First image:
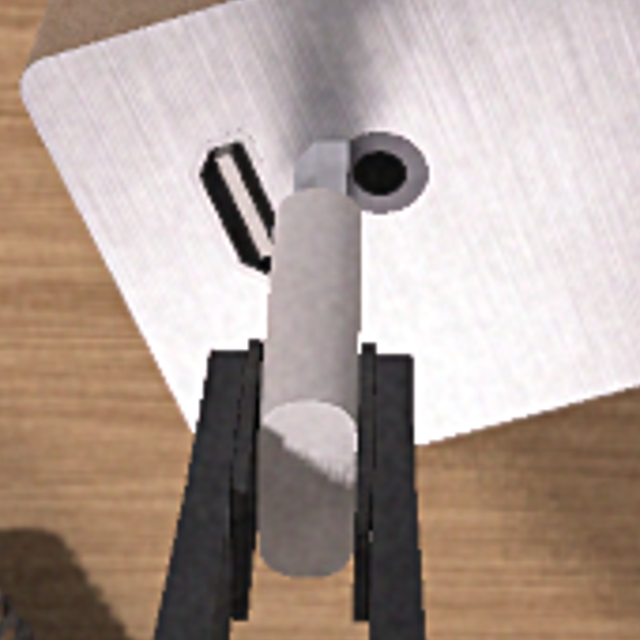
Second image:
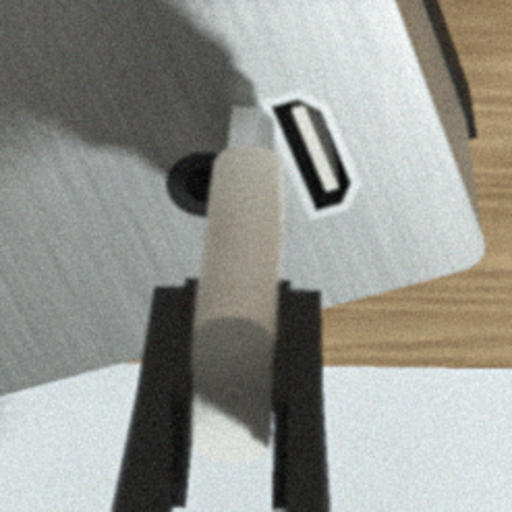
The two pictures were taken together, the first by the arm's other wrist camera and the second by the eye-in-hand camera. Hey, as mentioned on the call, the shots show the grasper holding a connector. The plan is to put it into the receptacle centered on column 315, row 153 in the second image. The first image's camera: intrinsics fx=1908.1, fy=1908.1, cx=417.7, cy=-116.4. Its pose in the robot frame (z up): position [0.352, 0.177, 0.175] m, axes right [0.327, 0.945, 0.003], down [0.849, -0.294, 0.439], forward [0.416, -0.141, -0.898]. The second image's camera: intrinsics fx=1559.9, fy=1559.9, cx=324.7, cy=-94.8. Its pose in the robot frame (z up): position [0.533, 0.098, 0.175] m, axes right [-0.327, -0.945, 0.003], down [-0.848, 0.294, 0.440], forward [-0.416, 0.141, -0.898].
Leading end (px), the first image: [320, 206]
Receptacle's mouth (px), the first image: [245, 212]
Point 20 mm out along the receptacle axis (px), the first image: [225, 363]
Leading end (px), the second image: [253, 160]
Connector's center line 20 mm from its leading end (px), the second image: [242, 283]
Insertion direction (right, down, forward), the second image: [0.00, -0.44, 0.90]
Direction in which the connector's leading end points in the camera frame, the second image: [0.01, -0.44, 0.90]
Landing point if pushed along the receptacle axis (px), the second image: [253, 159]
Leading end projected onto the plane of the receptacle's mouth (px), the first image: [320, 204]
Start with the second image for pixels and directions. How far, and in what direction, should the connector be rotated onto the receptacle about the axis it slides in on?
21 degrees counterclockwise
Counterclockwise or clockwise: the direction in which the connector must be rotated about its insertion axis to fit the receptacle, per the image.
counterclockwise
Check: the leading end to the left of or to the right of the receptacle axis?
Left
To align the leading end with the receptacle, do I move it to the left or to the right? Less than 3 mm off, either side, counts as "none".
Right
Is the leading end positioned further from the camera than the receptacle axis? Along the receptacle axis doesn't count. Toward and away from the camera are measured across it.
Yes
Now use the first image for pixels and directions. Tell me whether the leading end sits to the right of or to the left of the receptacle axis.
Right
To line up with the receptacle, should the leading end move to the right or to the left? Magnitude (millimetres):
Left, 6.5 mm
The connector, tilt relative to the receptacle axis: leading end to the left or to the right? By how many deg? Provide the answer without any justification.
Left, 1°
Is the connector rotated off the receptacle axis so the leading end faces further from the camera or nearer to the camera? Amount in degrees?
0°
